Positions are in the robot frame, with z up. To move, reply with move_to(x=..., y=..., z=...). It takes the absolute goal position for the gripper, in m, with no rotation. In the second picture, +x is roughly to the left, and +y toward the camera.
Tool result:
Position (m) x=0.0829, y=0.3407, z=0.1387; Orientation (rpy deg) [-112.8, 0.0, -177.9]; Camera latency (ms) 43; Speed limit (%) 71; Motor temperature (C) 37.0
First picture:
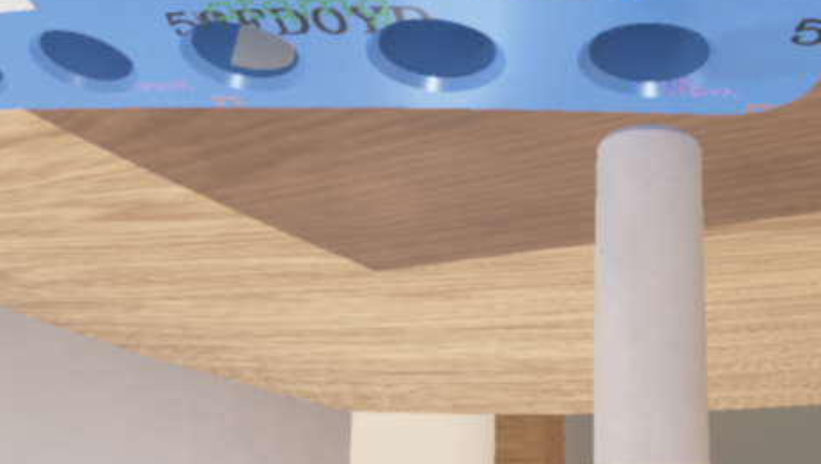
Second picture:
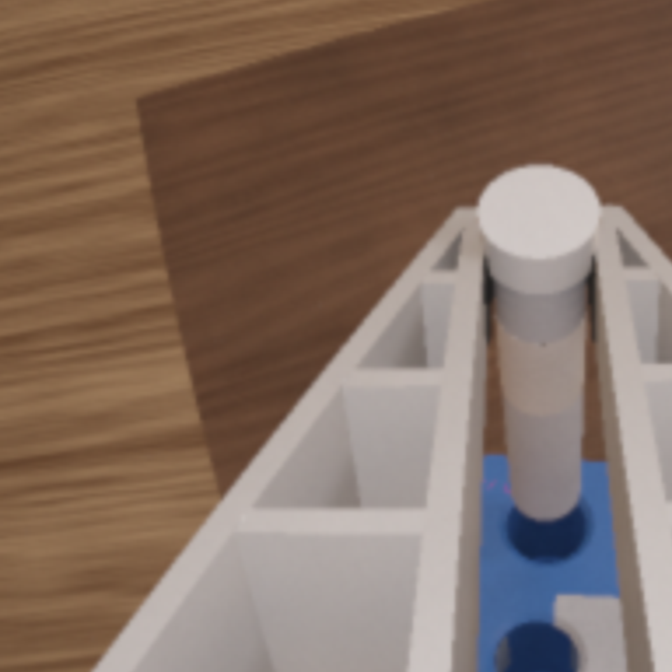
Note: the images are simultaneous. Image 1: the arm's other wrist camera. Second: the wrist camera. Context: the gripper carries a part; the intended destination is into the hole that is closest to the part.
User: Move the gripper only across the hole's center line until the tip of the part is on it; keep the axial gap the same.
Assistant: move_to(x=0.0829, y=0.3424, z=0.1387)
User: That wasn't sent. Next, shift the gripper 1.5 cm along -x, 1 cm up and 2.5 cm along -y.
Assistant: move_to(x=0.0679, y=0.3157, z=0.1487)
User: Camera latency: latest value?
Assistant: 43 ms
